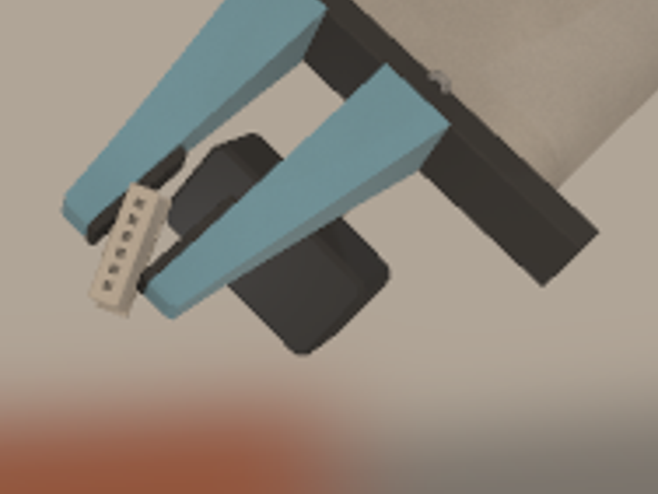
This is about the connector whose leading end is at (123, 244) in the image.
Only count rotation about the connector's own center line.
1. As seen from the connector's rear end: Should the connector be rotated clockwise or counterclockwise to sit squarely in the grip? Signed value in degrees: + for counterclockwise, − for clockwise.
+23
